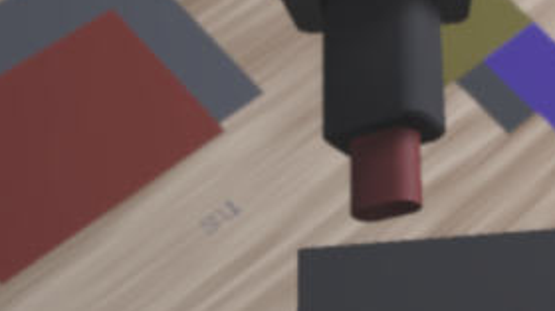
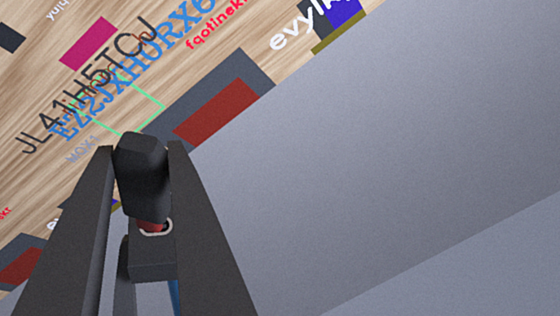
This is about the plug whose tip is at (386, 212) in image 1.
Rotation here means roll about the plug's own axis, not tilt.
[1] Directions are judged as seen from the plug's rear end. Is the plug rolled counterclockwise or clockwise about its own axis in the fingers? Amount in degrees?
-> 21.7° clockwise
